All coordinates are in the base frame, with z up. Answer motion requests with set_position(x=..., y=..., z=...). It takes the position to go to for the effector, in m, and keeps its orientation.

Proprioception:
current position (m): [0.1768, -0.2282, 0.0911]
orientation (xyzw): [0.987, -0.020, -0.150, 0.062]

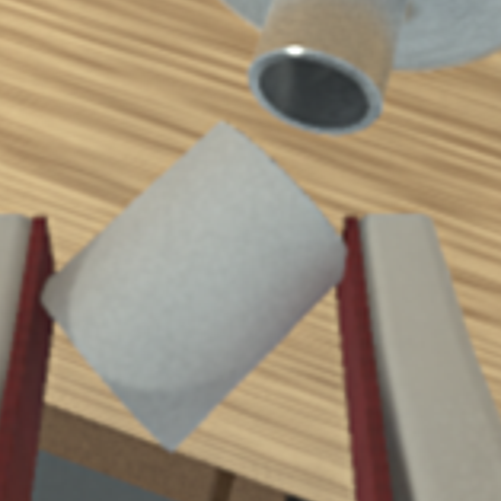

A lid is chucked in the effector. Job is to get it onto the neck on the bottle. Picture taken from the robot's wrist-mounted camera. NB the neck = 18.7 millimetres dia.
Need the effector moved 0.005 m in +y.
set_position(x=0.1768, y=-0.2232, z=0.0911)
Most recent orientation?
[0.987, -0.020, -0.150, 0.062]
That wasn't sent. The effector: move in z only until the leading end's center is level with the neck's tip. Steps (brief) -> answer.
Now at [0.1768, -0.2282, 0.0911]
Move by [0.0000, 0.0000, -0.0134]
x: 0.1768 + 0.0000 = 0.1768
y: -0.2282 + 0.0000 = -0.2282
z: 0.0911 - 0.0134 = 0.0777
Final answer: set_position(x=0.1768, y=-0.2282, z=0.0777)
